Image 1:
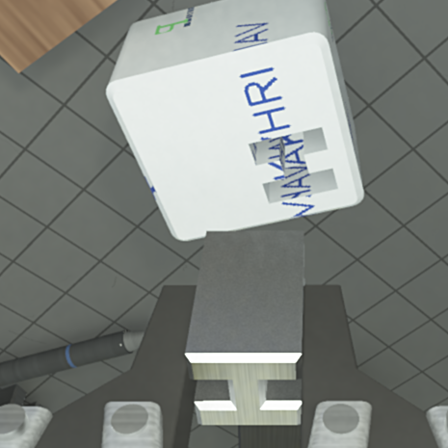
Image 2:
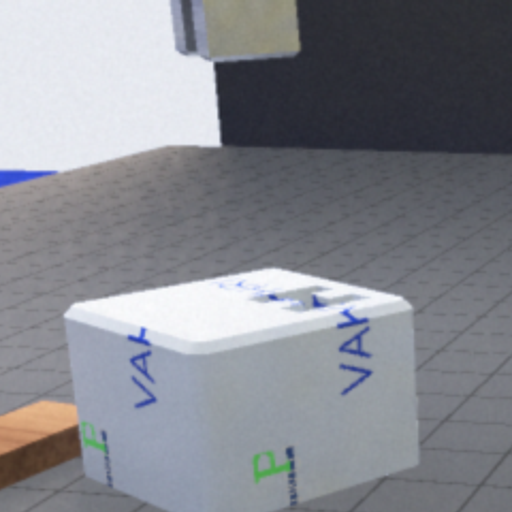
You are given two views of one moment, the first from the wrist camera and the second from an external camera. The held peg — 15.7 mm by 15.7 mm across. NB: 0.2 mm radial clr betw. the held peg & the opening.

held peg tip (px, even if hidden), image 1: (258, 264)
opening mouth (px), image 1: (294, 166)
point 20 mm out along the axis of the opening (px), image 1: (295, 222)
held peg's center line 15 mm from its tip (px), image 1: (252, 328)
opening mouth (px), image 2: (307, 298)
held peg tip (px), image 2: (237, 55)
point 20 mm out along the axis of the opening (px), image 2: (299, 183)
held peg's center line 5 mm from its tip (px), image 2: (234, 24)
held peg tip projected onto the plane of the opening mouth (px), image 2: (257, 295)
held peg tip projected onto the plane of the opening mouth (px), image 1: (263, 138)

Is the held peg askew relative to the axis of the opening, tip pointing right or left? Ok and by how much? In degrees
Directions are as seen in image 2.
1 degree right

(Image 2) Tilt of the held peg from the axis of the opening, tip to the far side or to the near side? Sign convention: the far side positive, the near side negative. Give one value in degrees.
2

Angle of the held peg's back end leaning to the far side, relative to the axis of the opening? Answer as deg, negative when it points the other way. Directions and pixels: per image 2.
-2

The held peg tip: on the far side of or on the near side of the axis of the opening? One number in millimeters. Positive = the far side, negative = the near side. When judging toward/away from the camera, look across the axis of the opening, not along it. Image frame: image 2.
4.3

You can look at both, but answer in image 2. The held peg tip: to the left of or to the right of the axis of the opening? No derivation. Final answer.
left

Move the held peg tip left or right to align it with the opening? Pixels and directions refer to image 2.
right

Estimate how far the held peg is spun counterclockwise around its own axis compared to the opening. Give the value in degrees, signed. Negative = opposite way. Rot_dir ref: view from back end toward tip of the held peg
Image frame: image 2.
-13

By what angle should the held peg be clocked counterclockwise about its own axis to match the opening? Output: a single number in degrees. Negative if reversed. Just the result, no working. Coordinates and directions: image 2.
13

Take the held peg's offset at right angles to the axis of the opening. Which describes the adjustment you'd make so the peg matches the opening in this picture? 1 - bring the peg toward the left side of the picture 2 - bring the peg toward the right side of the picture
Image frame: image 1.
2

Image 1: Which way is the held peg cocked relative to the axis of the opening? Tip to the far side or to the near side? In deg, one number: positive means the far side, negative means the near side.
-1
